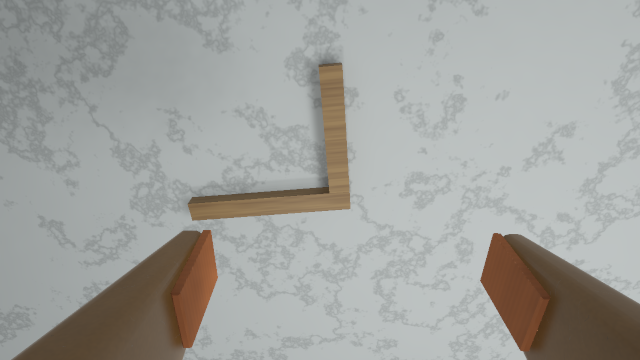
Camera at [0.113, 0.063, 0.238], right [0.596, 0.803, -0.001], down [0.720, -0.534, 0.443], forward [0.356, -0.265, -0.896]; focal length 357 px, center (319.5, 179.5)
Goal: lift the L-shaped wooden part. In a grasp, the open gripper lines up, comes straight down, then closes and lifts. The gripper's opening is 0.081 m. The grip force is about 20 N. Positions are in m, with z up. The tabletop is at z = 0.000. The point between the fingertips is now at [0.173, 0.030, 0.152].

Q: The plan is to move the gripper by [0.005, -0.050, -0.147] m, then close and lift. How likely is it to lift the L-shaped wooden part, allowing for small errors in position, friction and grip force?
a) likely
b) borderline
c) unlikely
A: c
